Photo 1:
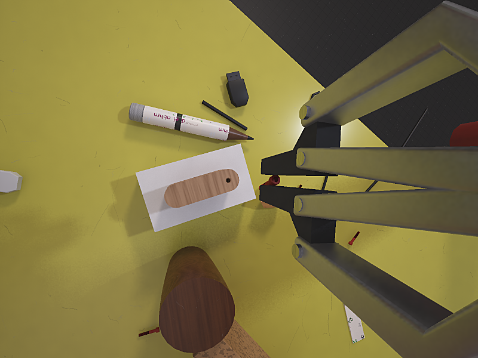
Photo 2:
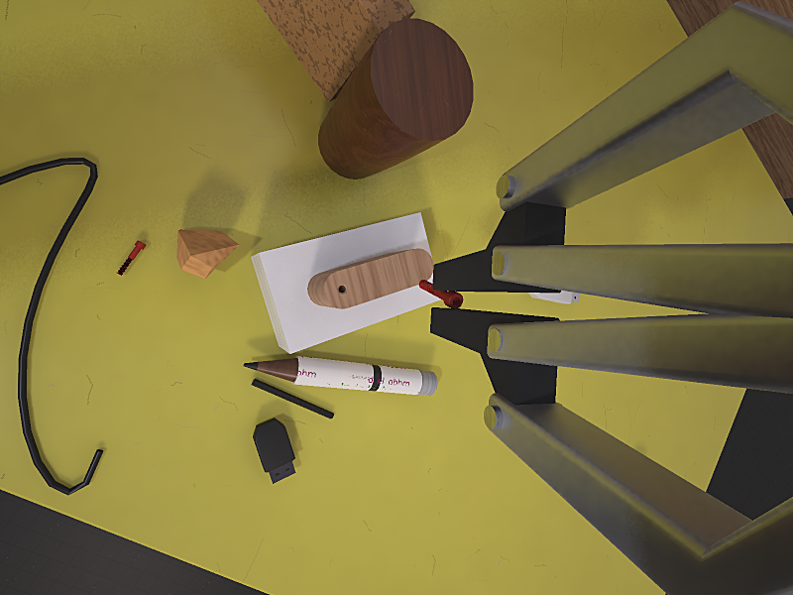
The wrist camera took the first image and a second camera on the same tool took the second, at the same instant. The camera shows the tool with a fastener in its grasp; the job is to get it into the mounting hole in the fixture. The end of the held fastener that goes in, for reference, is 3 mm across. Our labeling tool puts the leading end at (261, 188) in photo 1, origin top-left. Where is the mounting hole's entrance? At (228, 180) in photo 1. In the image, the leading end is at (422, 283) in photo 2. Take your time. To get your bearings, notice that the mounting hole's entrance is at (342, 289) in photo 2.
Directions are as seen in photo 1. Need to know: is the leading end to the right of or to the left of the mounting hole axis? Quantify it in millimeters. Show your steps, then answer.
Leading end at (261, 188), mounting hole at (228, 180)
Gap along the axis ≈ 79.9 mm
Pushed straight in, it lands at (229, 183)
Its miss has a component of 1.0 px to the right
Scale that way ≈ 1.19 px/mm
Offset = 1.0 / 1.19 = 0.8 mm
Final answer: 0.8 mm right
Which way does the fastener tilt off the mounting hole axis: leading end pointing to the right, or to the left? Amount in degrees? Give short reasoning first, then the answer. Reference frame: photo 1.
Leading end at (261, 188)
10 mm back along its center line: (268, 184)
If it were straight, that would be at (268, 189)
The difference has a component of 0.2 px to the right
At about 1.95 px/mm, that's 0.2 / 1.95 = 0.1 mm
Its rear end leans asin(0.1 / 10) = 1° that way, so its leading end points to the left
Final answer: 1 deg left
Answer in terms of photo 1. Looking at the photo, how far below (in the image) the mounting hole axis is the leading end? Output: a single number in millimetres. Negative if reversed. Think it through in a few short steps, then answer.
Leading end at (261, 188), mounting hole at (228, 180)
Gap along the axis ≈ 79.9 mm
Pushed straight in, it lands at (229, 183)
Its miss has a component of 2.7 px toward the bottom of the picture
Scale that way ≈ 1.22 px/mm
Offset = 2.7 / 1.22 = 2.2 mm
Final answer: +2.2
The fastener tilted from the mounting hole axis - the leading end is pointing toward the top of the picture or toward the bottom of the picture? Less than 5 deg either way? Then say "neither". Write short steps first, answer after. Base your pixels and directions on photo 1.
Leading end at (261, 188)
10 mm back along its center line: (268, 184)
If it were straight, that would be at (268, 189)
The difference has a component of 5.1 px toward the top of the picture
At about 2.07 px/mm, that's 5.1 / 2.07 = 2.5 mm
Its rear end leans asin(2.5 / 10) = 14° that way, so its leading end points toward the bottom of the picture
Final answer: Down
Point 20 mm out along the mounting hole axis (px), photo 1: (233, 181)
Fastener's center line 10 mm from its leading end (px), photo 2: (438, 292)
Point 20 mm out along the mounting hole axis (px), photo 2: (357, 289)
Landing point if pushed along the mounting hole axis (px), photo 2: (341, 284)
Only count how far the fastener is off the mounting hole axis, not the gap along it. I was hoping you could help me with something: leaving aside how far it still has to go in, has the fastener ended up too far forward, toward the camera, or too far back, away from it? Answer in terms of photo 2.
forward
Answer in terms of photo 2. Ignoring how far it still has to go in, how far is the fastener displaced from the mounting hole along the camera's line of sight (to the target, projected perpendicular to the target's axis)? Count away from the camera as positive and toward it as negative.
-0.8 mm
